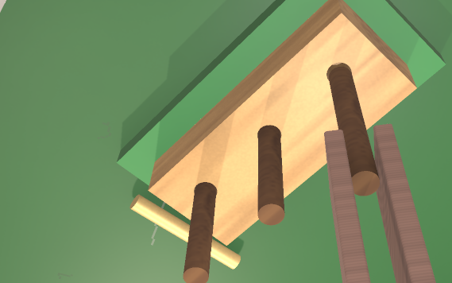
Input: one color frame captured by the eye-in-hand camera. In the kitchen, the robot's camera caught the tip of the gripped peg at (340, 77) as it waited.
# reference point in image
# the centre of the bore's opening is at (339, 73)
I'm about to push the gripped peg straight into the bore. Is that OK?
Yes. It's lined up and straight, so guide it straight in.
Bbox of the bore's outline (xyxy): [326, 62, 351, 85]
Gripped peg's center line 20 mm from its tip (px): (349, 115)
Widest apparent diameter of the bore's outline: 25 px
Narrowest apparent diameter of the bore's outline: 23 px
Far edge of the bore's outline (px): (341, 84)
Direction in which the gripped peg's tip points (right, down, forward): [-0.07, -0.53, 0.84]
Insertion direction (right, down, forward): [-0.07, -0.53, 0.84]
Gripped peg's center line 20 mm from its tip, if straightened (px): (349, 115)
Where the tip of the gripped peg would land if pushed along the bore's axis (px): (339, 74)
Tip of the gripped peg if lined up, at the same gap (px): (339, 77)
